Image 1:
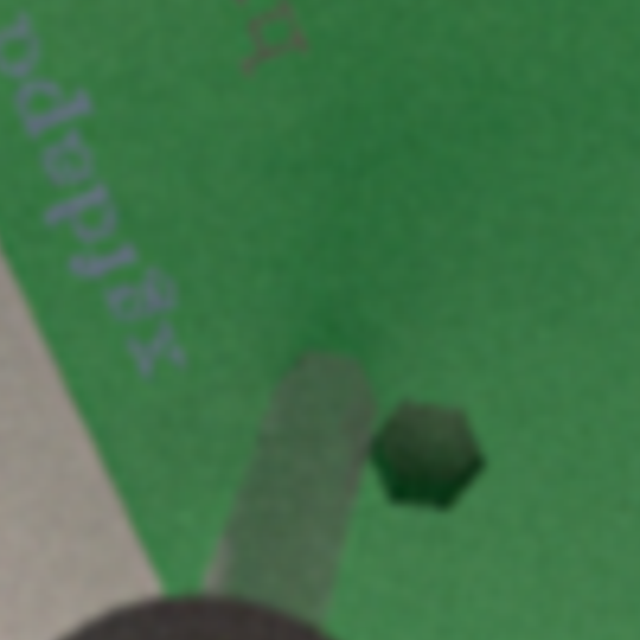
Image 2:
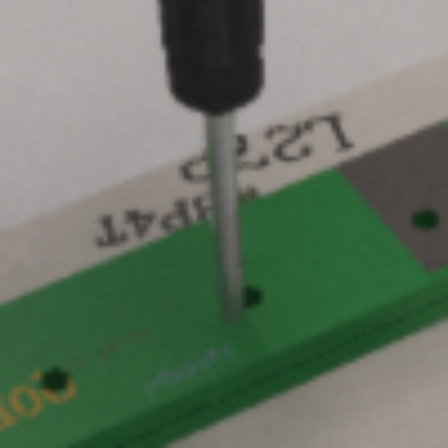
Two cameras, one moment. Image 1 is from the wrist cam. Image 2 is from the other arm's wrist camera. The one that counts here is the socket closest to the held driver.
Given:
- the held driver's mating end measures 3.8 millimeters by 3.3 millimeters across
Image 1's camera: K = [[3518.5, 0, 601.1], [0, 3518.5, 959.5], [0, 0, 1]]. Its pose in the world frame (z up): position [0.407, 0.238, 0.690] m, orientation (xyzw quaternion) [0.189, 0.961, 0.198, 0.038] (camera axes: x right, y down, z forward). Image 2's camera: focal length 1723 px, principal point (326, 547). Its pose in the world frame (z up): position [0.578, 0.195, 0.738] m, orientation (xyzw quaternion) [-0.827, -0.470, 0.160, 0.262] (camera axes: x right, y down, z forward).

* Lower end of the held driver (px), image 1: (326, 396)
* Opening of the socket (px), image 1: (426, 456)
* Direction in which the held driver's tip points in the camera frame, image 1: [0.01, -0.41, 0.91]
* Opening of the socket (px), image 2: (246, 297)
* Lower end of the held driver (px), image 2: (232, 315)
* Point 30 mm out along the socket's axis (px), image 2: (233, 128)
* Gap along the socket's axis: 0 mm
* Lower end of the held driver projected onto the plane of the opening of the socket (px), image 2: (233, 317)
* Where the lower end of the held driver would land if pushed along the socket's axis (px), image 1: (327, 394)

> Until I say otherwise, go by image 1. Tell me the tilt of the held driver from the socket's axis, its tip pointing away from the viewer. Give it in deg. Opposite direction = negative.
-1

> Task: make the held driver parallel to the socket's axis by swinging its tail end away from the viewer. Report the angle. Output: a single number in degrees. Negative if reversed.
-1

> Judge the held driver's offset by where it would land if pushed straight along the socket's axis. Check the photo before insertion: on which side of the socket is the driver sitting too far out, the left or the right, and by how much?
The left, 4 mm

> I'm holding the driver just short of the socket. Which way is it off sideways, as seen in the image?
Left.

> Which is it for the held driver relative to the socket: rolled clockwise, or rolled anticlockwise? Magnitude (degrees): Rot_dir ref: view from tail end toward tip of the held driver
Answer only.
Clockwise, 2 degrees

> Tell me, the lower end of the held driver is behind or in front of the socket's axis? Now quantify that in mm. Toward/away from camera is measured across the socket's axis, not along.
In front, 1 mm

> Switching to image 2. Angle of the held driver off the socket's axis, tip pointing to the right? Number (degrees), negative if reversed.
-1
